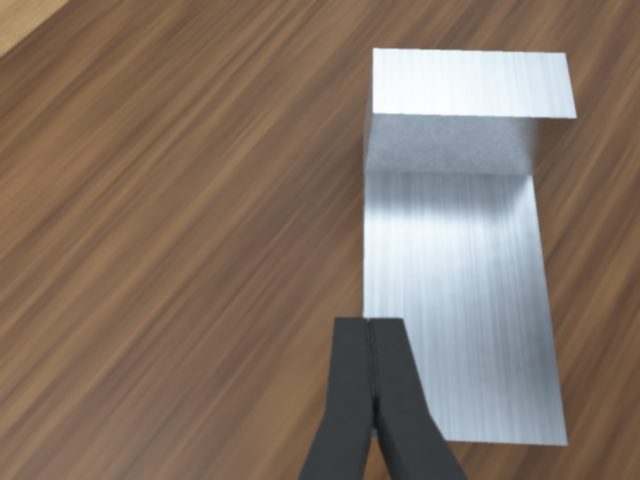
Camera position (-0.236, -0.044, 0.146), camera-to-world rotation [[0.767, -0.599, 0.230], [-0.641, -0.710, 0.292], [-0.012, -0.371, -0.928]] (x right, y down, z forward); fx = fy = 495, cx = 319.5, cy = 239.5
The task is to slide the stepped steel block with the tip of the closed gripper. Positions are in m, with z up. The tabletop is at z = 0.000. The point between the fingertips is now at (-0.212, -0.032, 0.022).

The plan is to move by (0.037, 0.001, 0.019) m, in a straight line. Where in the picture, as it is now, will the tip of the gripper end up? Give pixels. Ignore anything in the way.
(490, 212)

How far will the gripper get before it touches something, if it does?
All the way

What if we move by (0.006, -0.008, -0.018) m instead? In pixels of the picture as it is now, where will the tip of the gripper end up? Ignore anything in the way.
(398, 352)
